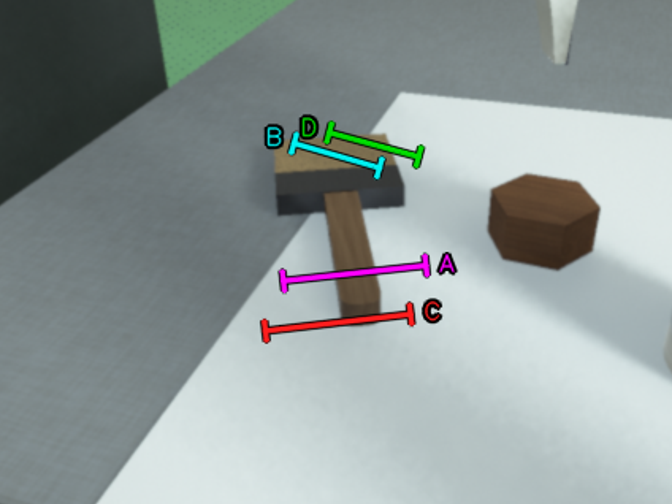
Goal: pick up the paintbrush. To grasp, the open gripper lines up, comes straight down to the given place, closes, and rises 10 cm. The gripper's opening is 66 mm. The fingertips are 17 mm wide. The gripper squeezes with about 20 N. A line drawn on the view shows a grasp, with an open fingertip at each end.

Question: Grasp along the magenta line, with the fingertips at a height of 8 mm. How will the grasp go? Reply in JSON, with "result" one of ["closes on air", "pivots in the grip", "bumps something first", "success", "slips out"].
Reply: {"result": "success"}
